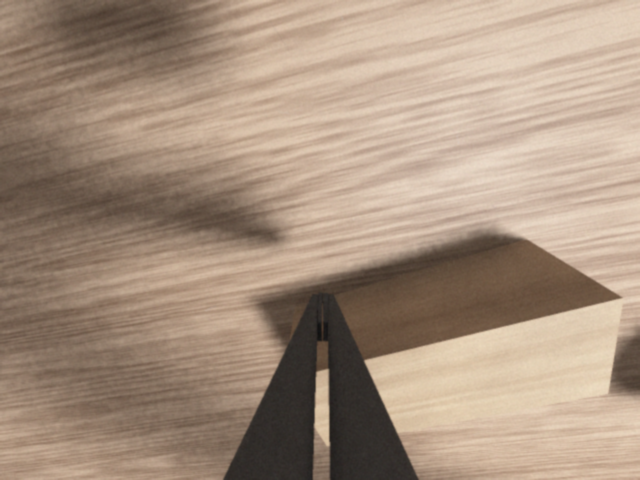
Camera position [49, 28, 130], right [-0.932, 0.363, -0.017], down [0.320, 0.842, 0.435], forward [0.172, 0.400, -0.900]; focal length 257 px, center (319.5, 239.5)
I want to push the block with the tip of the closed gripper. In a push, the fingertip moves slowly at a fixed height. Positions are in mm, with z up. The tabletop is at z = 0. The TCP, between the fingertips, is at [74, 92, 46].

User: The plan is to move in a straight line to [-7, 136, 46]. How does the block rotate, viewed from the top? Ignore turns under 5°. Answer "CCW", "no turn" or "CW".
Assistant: CW

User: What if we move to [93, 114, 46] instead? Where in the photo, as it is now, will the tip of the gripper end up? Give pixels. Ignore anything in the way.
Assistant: [301, 350]

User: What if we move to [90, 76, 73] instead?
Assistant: [255, 336]

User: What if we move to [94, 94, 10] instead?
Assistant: [292, 272]

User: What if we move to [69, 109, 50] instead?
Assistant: [349, 335]
